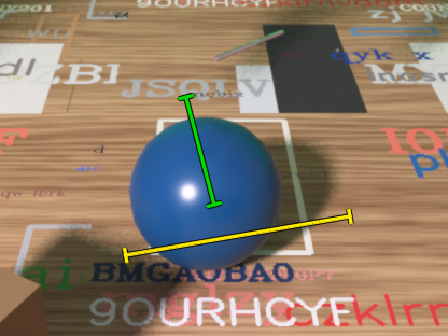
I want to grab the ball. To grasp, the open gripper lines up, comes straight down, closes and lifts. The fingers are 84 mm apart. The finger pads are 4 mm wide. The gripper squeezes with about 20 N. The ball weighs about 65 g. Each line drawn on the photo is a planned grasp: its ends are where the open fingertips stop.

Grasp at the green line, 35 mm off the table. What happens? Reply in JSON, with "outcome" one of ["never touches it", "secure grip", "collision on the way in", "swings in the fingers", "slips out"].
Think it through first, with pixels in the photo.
Open fingertips: (185, 97) and (214, 204)
Way in: a finger hits the ball at (208, 164).
Answer: {"outcome": "collision on the way in"}
